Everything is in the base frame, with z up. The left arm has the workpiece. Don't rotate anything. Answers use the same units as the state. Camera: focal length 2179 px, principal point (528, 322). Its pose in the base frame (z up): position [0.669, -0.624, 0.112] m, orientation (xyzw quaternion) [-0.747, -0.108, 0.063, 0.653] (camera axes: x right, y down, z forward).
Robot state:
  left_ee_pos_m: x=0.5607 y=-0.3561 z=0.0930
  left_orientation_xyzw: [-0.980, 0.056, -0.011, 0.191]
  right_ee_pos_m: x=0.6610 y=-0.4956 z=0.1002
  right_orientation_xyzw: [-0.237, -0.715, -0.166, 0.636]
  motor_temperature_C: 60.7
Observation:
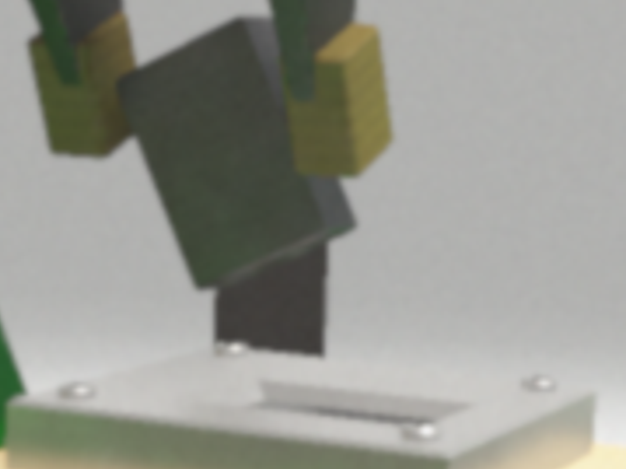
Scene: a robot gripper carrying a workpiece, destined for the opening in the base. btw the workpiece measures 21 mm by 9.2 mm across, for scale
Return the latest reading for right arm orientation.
[-0.237, -0.715, -0.166, 0.636]
